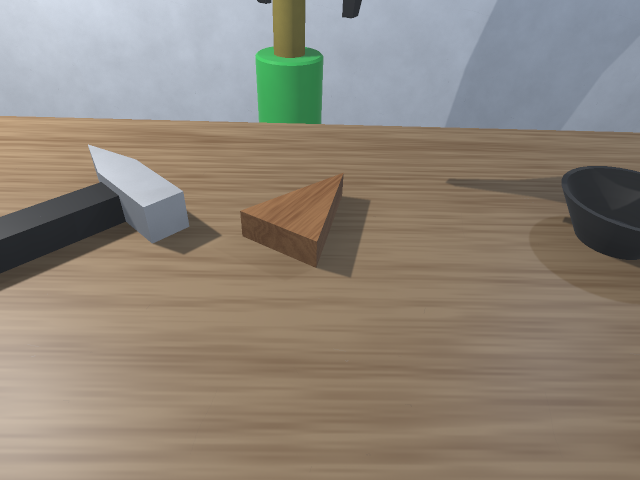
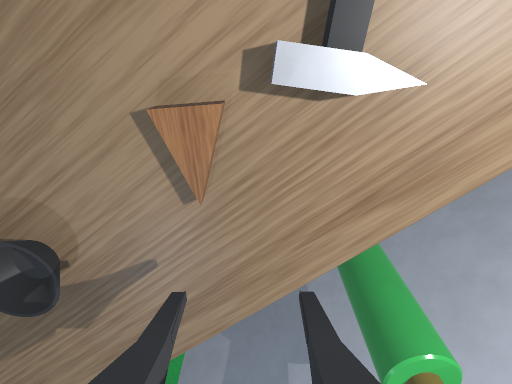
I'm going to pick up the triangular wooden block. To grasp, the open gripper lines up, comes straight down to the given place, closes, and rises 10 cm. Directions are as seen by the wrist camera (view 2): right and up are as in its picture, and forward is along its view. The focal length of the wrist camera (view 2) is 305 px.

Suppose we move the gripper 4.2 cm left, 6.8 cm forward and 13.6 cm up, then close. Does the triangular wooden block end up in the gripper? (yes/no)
no
